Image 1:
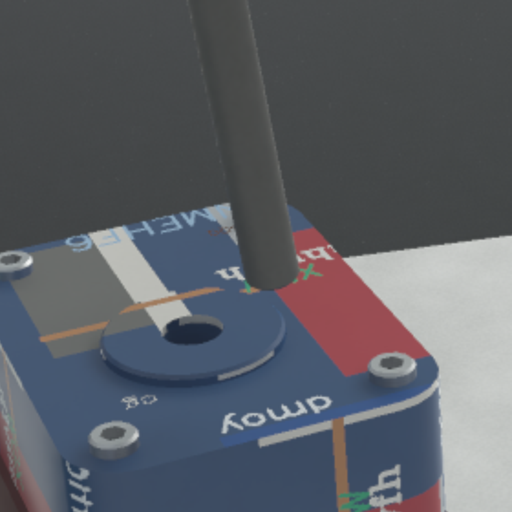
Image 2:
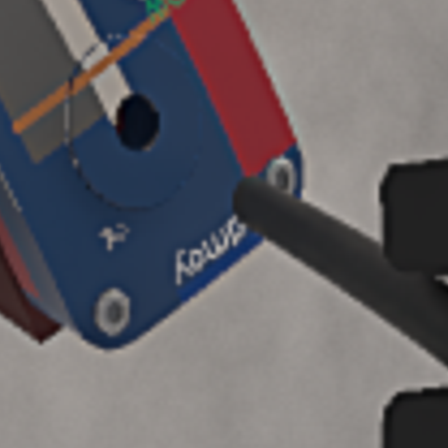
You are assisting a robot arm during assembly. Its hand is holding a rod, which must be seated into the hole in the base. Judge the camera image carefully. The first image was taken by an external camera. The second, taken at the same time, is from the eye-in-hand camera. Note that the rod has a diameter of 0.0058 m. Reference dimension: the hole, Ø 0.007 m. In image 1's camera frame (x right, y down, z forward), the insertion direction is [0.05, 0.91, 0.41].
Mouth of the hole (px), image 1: [192, 329]
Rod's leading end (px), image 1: [273, 278]
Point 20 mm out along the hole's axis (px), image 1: [176, 166]
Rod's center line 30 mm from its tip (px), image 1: [221, 23]
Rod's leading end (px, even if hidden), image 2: [249, 200]
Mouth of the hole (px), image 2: [137, 122]
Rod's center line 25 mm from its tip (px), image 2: [342, 255]
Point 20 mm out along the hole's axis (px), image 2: [208, 133]
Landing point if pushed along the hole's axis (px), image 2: [211, 189]
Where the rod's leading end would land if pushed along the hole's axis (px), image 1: [280, 367]
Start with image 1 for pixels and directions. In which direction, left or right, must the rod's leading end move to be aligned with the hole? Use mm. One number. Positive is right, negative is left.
-9.2
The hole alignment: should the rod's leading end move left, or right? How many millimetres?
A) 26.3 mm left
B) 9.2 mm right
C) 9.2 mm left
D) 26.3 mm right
C
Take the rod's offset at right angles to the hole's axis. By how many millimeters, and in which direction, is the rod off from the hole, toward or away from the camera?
10.4 mm toward the camera
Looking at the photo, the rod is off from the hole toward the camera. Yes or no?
Yes
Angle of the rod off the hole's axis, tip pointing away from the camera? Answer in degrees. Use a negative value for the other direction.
+4
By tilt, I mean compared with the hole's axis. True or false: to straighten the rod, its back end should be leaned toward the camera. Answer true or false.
false
